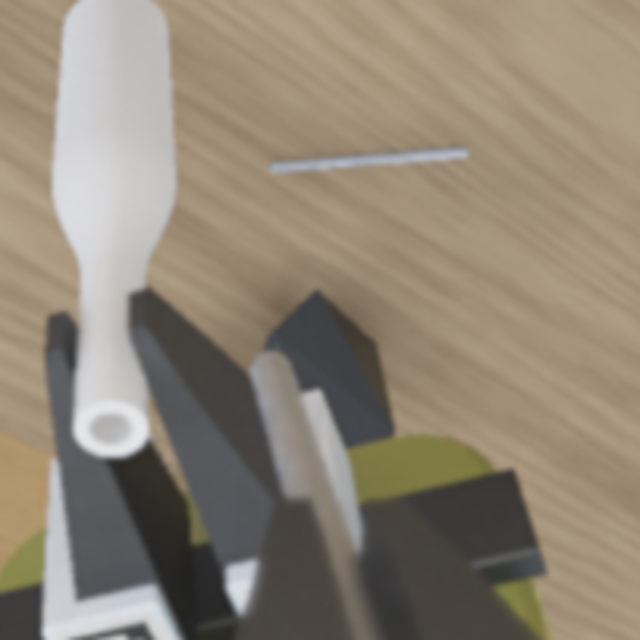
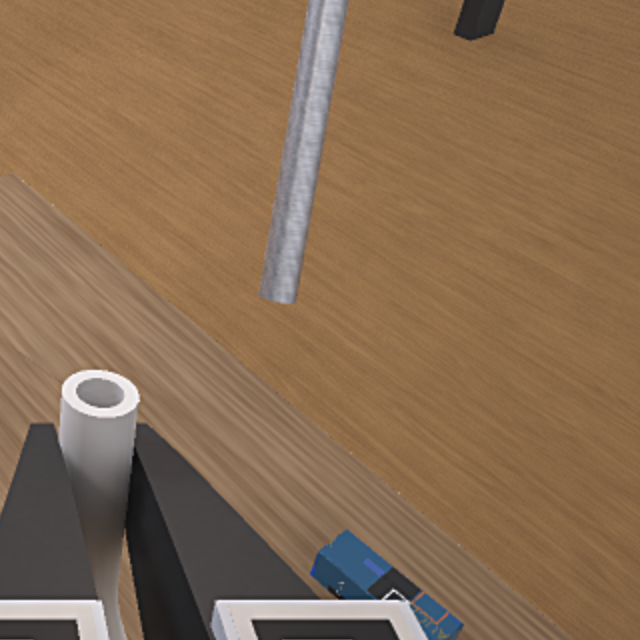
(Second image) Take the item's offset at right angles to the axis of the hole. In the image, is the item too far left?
No

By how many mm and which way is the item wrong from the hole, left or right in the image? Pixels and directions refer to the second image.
19 mm right

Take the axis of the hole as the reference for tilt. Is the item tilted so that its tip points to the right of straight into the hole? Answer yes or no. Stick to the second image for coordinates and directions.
no

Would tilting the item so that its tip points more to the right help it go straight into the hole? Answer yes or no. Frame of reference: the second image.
yes

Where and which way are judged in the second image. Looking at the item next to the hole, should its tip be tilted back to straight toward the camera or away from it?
Its tip should be tilted back away from the camera.

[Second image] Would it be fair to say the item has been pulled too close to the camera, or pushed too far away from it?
pushed

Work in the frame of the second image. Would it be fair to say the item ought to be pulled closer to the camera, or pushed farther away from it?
pulled

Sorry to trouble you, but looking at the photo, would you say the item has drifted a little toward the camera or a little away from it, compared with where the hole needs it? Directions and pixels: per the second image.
away
